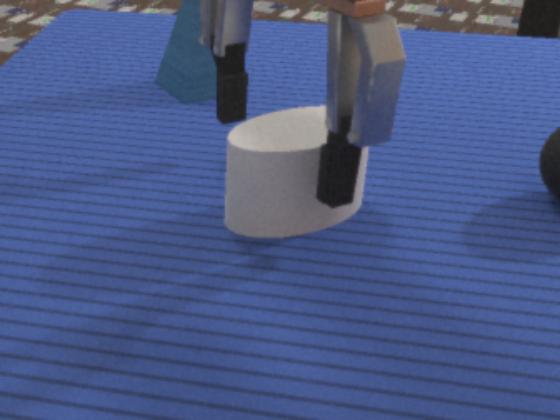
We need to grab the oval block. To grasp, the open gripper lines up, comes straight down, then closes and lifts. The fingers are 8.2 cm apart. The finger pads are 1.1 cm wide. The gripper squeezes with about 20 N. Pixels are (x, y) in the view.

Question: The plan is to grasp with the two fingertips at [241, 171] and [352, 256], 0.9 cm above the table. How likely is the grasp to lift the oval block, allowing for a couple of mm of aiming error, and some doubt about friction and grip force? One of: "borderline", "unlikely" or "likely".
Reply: likely
